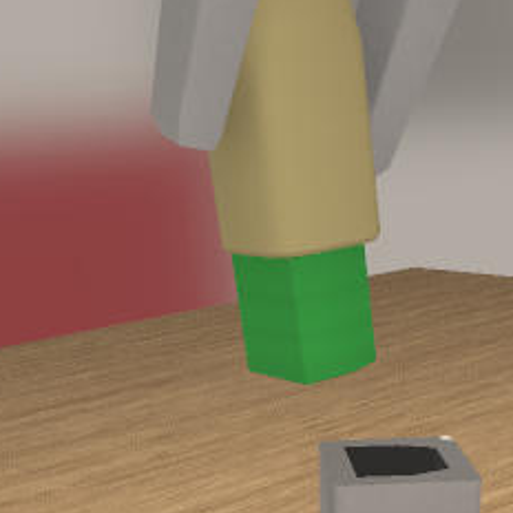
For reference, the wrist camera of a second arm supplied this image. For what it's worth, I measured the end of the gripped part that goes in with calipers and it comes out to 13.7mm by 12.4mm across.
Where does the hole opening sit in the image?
(396, 459)

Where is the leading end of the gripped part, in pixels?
(316, 367)

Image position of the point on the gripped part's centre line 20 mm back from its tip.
(296, 208)

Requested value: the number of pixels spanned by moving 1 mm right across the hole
7.4

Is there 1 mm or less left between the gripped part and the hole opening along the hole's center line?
No

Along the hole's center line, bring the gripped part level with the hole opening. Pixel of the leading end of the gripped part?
(318, 462)

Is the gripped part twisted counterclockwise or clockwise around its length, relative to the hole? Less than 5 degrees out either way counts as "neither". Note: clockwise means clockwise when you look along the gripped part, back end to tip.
Counterclockwise

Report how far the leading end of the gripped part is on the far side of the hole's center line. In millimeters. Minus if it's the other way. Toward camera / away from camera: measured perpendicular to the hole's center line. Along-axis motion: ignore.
-1.3

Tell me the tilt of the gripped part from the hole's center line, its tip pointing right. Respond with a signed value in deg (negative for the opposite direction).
6

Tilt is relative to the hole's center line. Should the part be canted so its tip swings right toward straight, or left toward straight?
Left

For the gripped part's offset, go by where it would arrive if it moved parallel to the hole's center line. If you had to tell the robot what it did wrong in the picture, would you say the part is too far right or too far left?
I'd say it's too far left.

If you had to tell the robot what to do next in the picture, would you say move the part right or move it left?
I'd say move it right.
